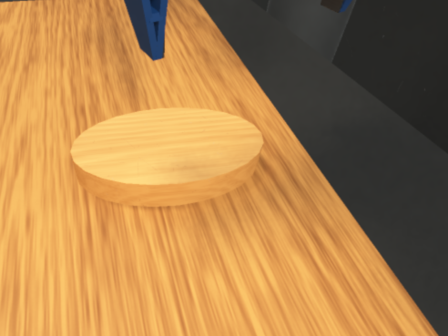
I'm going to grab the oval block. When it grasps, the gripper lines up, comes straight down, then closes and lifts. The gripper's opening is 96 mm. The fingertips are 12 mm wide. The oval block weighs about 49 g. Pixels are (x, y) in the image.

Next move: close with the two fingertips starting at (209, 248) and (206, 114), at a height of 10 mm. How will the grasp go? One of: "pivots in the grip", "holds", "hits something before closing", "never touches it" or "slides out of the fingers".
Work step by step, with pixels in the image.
Way in: clear.
The fingers overlap it by 6 mm from their tips.
Width at the pads: 56 mm
Once gripped, the pads press on it about 15° from head-on.
Weight: about 49 g
Center of mass: (168, 153), 21 mm horizontally from the middle of where it's gripped
The pads can hold that.
Answer: holds
